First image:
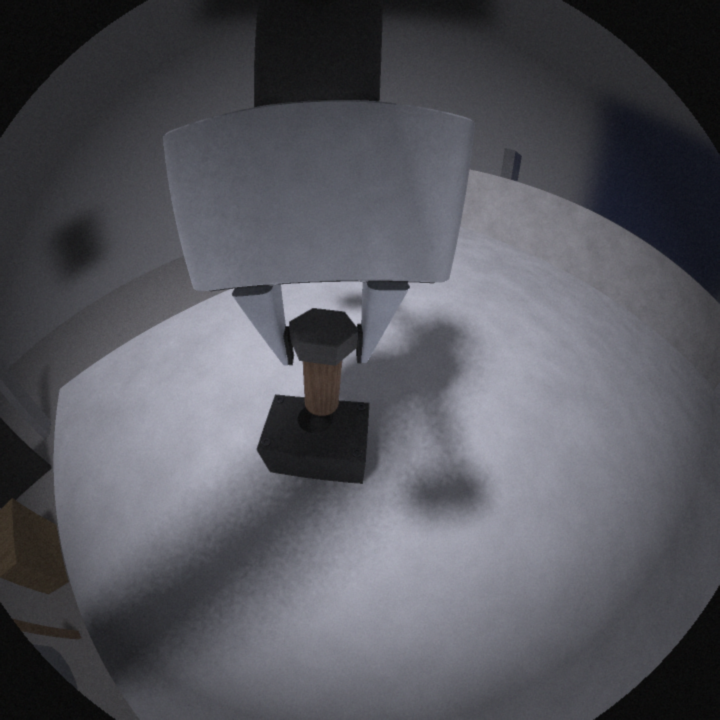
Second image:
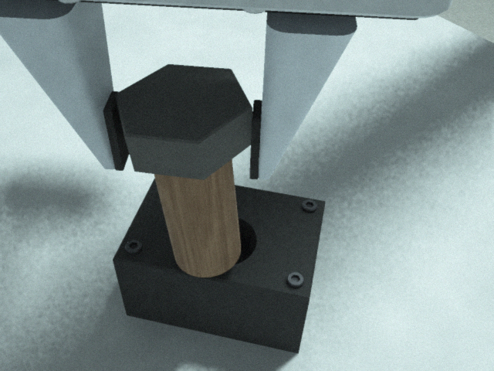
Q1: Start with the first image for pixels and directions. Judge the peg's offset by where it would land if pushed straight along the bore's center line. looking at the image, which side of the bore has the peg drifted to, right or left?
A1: right
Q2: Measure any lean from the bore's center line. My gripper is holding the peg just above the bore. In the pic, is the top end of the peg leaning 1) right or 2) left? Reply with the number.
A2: 1
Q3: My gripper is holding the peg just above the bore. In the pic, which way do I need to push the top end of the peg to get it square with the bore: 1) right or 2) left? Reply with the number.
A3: 2
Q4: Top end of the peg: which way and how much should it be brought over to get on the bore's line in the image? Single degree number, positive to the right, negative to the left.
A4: -5°
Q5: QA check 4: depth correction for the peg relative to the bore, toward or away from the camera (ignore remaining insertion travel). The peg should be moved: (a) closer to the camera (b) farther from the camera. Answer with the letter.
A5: a
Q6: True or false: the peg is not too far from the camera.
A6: False
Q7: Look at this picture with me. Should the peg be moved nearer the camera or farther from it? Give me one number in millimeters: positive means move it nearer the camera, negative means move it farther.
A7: +8.3 mm
